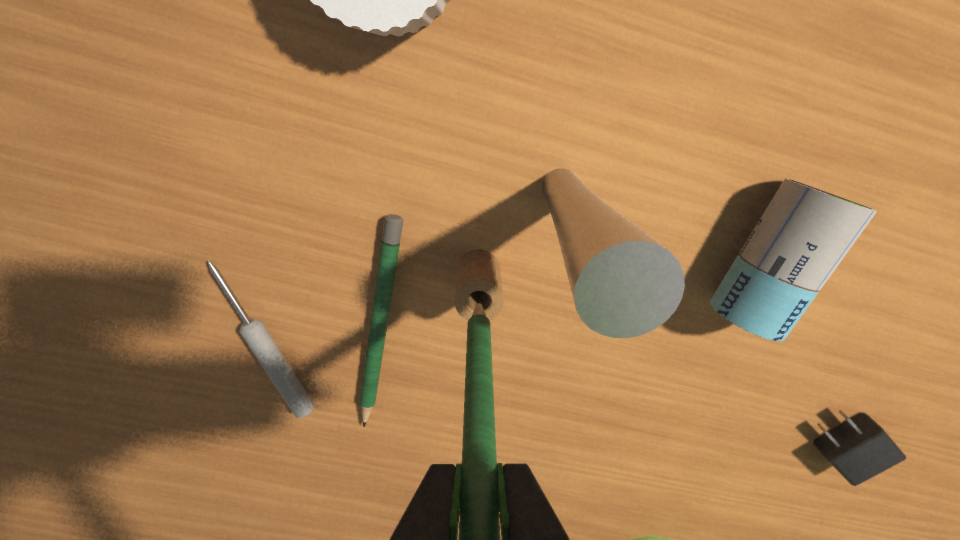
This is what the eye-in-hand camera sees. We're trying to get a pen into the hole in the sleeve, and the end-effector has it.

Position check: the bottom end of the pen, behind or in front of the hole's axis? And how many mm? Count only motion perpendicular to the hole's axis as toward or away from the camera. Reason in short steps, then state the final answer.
Leading end at x=478, y=300, hole at x=478, y=302
Gap along the axis ≈ 4.7 mm
Pushed straight in, it lands at x=478, y=294
Its miss has a component of 7.3 px toward the viewer
Scale that way ≈ 2.19 px/mm
Offset = 7.3 / 2.19 = 3.3 mm
Final answer: In front, 3.3 mm
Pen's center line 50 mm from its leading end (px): x=479, y=384
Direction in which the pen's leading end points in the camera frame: [-0.01, -0.42, 0.91]
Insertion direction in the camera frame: [-0.01, -0.42, 0.91]
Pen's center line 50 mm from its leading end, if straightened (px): x=479, y=384
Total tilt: 0°
